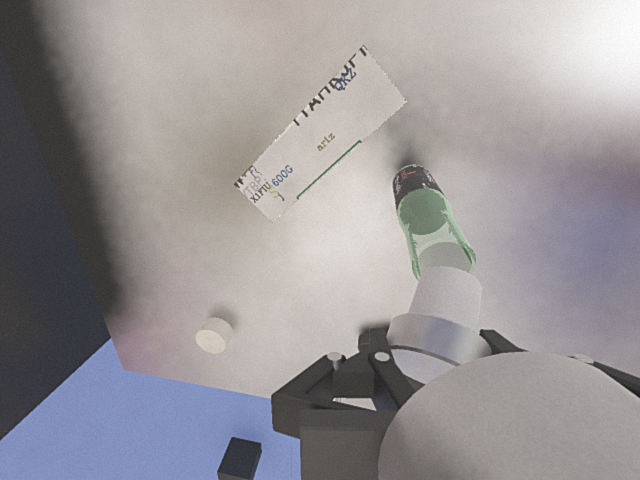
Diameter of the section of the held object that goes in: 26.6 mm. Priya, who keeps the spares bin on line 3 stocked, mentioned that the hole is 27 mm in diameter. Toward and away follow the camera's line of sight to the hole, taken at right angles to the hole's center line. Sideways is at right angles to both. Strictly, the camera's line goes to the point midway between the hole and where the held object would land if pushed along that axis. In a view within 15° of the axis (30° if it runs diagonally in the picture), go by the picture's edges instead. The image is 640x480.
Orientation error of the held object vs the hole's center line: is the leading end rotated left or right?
Right
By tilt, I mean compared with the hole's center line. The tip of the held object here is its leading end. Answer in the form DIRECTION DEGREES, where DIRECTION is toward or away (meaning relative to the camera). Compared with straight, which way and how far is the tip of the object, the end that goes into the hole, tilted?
toward 18
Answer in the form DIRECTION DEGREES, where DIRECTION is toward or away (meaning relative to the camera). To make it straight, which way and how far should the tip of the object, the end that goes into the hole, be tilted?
away 18
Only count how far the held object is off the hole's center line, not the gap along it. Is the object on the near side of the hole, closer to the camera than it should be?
Yes
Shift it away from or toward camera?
Away
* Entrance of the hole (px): (443,265)
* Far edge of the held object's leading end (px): (459,298)
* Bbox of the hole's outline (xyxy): [416, 242, 471, 286]
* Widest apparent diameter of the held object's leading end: 62 px
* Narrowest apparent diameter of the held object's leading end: 30 px
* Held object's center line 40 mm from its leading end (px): (430,372)
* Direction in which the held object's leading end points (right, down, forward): [0.41, -0.75, 0.51]
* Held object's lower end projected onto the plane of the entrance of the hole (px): (439,257)
